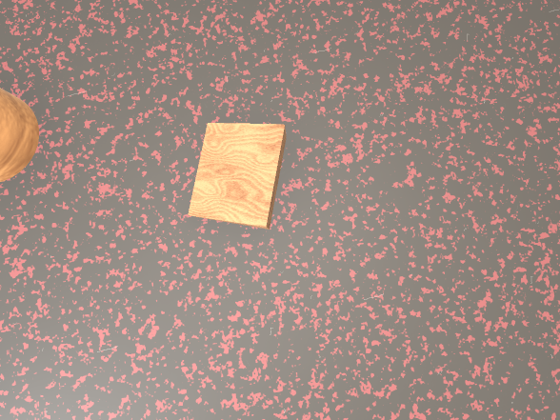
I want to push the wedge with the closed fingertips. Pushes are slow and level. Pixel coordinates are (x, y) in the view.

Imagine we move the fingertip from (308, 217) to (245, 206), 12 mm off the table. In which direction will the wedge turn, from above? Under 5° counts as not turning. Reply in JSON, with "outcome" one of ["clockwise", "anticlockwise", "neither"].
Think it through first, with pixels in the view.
In the view, it goes mostly left.
The center of mass is at (246, 175).
The push's line passes below the center of mass.
Pushing left, below the center of mass, turns it clockwise.
Answer: {"outcome": "clockwise"}
